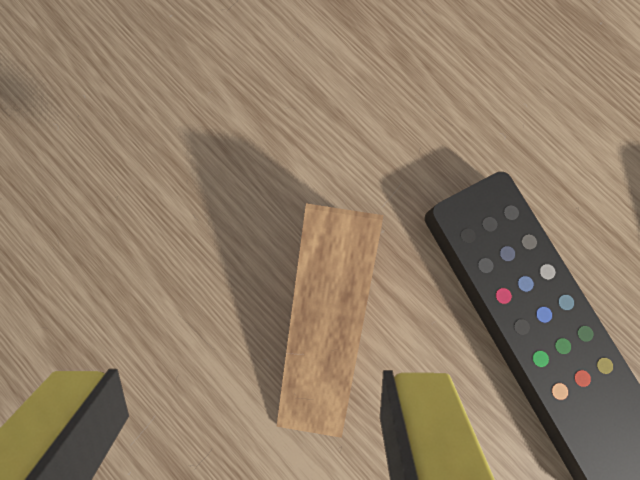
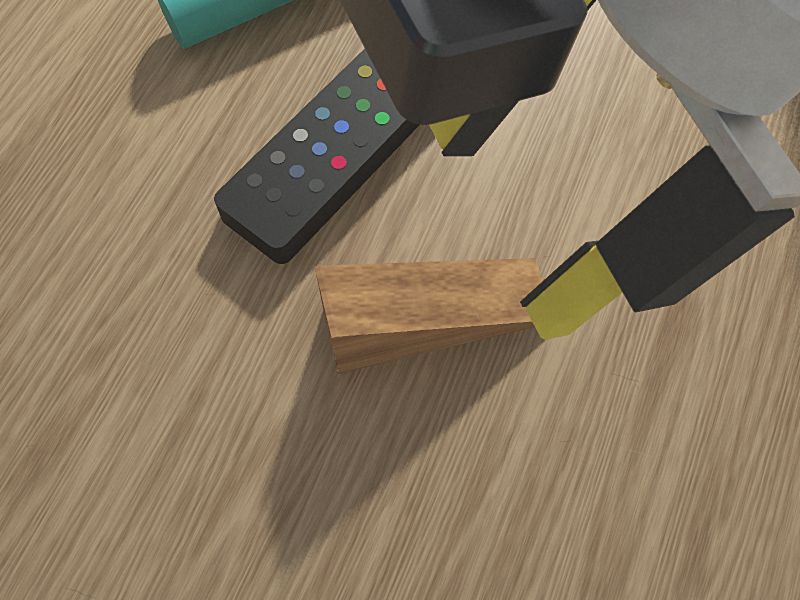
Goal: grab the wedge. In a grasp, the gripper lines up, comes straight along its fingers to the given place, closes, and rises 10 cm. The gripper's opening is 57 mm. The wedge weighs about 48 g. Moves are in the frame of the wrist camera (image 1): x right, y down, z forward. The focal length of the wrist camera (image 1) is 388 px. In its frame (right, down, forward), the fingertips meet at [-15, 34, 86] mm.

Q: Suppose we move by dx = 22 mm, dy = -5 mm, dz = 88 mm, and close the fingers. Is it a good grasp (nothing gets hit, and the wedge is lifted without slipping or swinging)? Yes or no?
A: Yes
